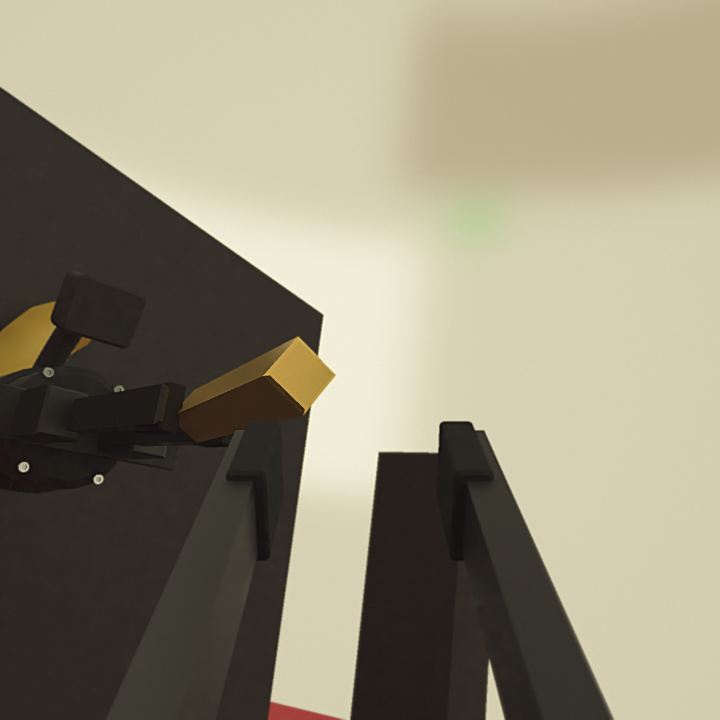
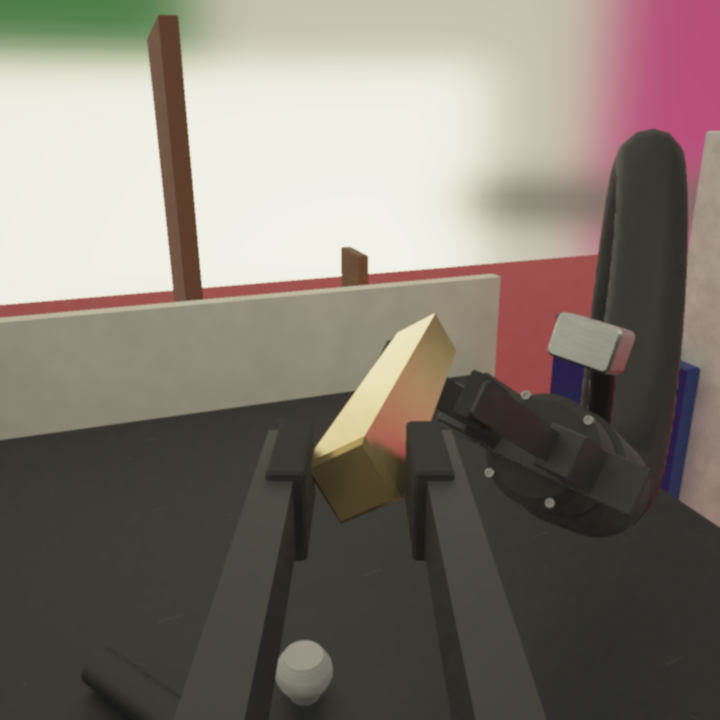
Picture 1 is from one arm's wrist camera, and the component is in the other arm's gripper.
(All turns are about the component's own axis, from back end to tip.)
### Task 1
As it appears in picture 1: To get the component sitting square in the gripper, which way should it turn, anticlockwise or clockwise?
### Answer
anticlockwise
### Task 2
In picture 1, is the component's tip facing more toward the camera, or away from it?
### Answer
toward
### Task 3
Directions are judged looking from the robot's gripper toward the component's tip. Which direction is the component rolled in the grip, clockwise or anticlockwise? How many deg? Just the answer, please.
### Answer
anticlockwise, 31°
